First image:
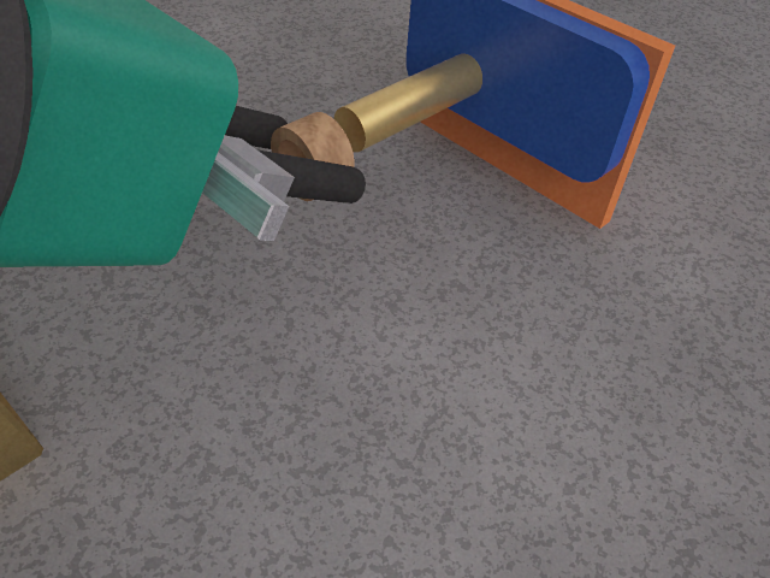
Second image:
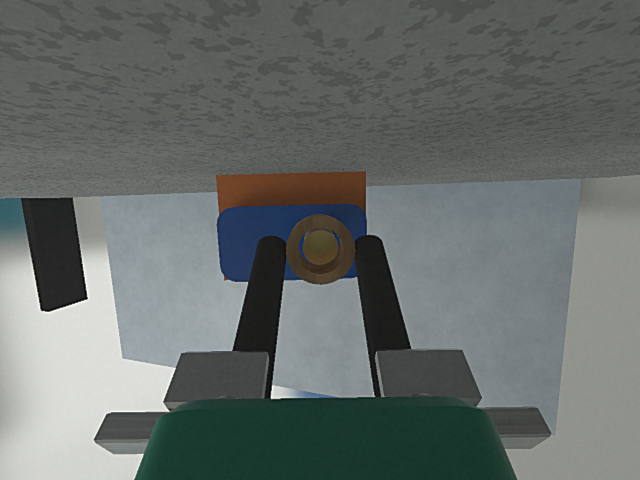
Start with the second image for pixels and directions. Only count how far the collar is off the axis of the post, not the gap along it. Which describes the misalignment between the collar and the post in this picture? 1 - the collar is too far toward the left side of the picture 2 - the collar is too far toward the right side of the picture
1
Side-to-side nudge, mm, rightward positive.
0.8 mm
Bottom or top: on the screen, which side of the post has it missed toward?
top
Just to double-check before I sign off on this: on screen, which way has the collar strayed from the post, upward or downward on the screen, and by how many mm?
Upward, 3.1 mm
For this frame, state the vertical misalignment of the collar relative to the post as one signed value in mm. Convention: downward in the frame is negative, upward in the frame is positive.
+3.1 mm
